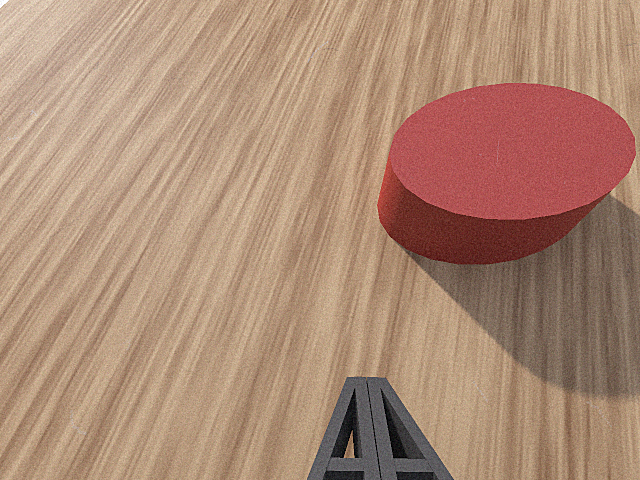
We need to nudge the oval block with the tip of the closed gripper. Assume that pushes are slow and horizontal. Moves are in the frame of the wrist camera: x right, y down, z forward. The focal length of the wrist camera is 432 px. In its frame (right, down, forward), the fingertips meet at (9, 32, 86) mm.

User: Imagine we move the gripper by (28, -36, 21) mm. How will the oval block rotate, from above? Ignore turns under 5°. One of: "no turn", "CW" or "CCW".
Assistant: no turn
